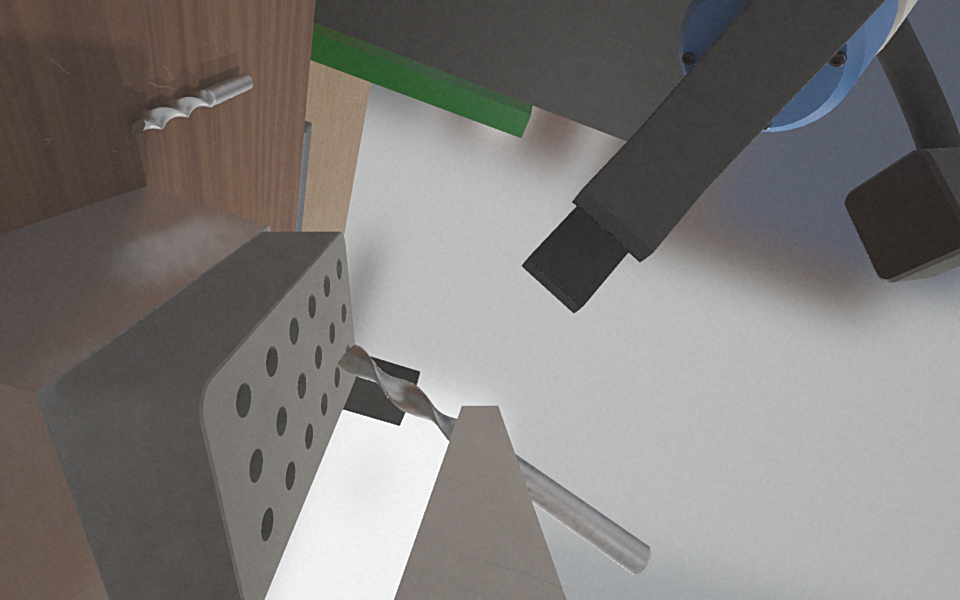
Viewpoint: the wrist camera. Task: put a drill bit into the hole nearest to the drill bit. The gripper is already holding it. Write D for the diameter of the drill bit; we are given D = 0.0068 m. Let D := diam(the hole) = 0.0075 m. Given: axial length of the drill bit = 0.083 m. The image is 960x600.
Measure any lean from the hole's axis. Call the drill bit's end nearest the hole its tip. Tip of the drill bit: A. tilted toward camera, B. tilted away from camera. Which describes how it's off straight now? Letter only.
B

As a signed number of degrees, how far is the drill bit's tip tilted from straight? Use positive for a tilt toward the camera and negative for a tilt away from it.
-11°

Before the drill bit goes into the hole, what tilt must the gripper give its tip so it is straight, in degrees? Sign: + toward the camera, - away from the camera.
+11°

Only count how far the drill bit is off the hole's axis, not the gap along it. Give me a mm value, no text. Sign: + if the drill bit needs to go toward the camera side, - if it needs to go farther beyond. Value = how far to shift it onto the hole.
2.1

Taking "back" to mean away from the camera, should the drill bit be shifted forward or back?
forward

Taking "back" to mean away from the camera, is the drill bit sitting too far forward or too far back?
too far back

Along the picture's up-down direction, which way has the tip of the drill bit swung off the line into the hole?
Upward

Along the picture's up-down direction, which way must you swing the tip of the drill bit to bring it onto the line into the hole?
Downward

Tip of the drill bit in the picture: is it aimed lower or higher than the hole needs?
higher

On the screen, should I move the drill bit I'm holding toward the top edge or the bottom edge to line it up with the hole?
bottom

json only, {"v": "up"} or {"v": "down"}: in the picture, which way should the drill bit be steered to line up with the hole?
{"v": "down"}

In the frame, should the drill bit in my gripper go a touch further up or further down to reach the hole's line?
down
